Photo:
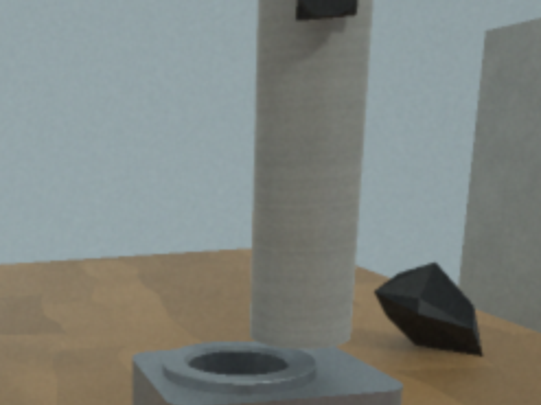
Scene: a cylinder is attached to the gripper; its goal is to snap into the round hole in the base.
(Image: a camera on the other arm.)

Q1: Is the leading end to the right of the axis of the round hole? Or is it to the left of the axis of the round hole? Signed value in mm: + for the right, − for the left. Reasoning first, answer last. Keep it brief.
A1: Leading end at (299, 334), round hole at (237, 359)
Gap along the axis ≈ 8.0 mm
Pushed straight in, it lands at (297, 359)
Its miss has a component of 60.2 px to the right
Scale that way ≈ 3.37 px/mm
Offset = 60.2 / 3.37 = 17.9 mm
Answer: 17.9
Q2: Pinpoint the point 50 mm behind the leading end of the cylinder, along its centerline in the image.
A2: (306, 167)
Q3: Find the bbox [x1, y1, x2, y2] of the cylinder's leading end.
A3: [249, 321, 350, 349]
